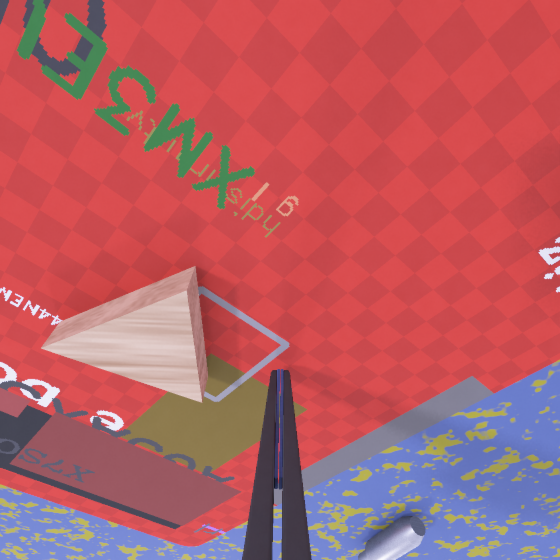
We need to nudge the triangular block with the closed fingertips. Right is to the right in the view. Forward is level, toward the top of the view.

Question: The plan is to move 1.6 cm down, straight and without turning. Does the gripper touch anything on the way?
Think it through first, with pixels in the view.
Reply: Path of the gripper's tip: [280, 374] to [280, 343]
Height above the table: 0.4 cm to -1.1 cm
After 0.4 cm, a finger hits the table at [279, 359].
Answer: Yes.
